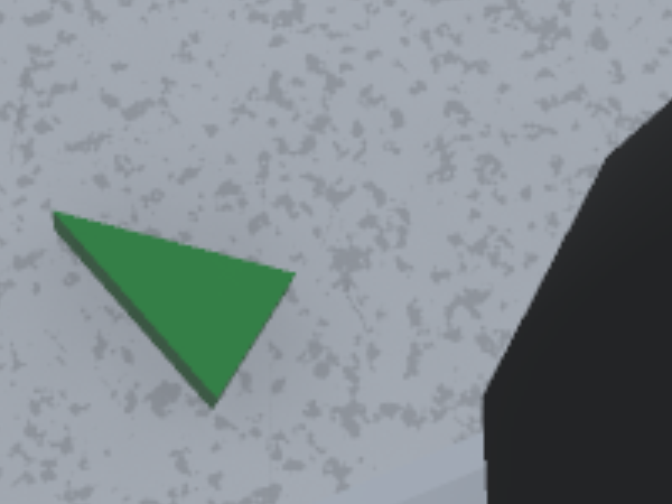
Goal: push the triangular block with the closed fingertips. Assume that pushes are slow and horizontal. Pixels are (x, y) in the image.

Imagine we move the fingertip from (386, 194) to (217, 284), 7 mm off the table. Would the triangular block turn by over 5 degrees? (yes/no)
yes
